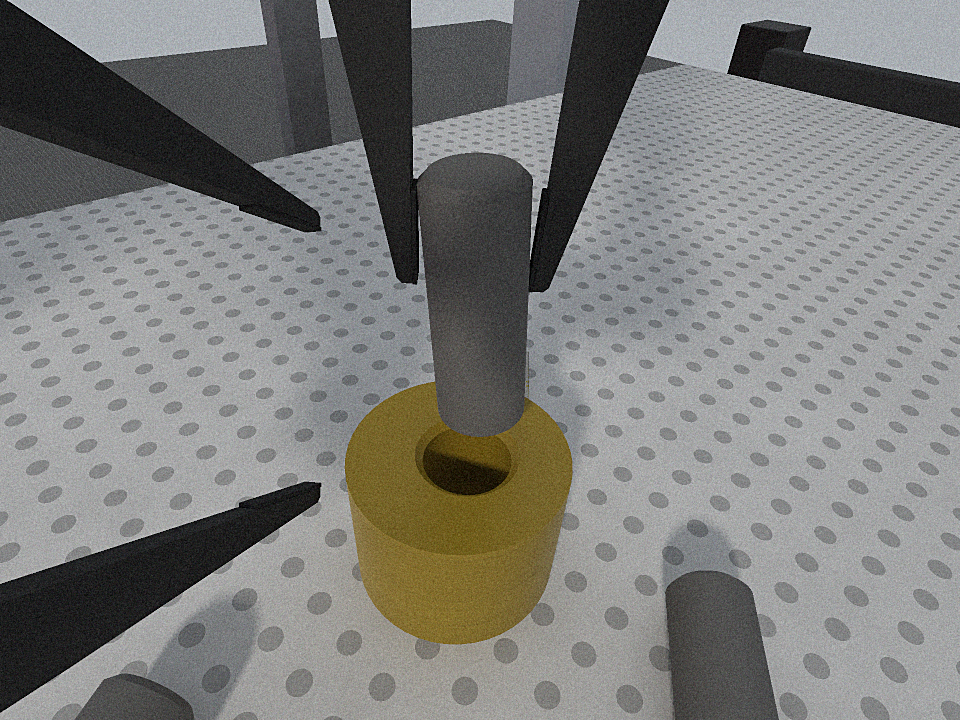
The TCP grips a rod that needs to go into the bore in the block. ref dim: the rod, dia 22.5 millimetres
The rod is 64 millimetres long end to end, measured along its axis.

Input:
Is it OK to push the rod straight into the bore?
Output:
Not yet. Tilt the rod's top 4° right, pivoting on its tip. Shift the rod 3 mm left and 8 mm toward the camera. Then slide it straight in.

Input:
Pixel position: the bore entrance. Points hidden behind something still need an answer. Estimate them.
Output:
(467, 453)

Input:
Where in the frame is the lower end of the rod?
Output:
(481, 410)

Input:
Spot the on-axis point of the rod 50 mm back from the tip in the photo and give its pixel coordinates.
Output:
(476, 238)

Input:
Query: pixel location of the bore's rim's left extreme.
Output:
(422, 451)

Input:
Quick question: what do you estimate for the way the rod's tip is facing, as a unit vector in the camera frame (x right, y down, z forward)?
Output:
[0.02, 0.77, 0.64]

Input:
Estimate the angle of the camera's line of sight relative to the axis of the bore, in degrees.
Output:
41°

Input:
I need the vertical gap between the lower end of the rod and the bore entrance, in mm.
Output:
8 mm

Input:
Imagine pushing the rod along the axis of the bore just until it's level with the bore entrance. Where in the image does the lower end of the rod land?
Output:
(479, 432)

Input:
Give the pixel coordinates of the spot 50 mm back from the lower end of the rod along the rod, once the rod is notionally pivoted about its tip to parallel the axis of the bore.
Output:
(493, 237)

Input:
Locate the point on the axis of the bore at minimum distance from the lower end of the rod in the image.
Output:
(468, 431)
